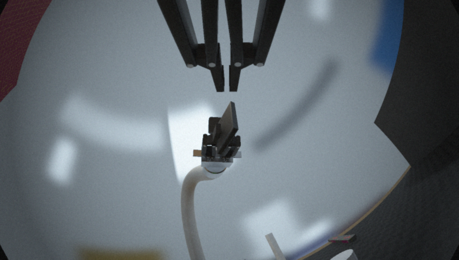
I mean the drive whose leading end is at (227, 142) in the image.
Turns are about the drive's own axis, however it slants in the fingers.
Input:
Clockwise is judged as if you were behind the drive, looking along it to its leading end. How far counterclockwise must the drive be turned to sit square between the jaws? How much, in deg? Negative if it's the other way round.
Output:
-19
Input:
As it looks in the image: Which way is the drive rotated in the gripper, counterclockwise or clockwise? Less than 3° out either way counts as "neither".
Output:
clockwise
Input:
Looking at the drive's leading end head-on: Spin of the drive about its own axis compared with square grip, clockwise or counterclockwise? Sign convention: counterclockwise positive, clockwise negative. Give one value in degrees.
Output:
-19
